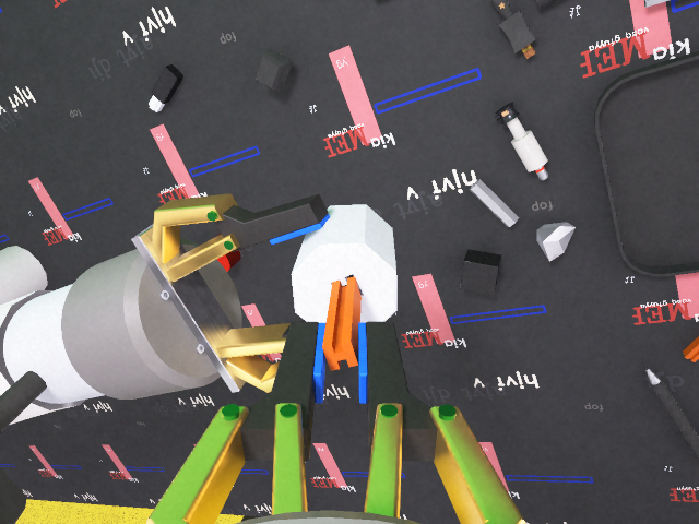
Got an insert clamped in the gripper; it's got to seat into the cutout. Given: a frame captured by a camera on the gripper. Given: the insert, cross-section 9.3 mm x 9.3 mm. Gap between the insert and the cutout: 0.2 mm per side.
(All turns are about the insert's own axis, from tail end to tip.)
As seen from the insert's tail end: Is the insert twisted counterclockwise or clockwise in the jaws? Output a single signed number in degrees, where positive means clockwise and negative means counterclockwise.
-15.3

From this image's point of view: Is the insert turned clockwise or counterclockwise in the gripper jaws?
counterclockwise
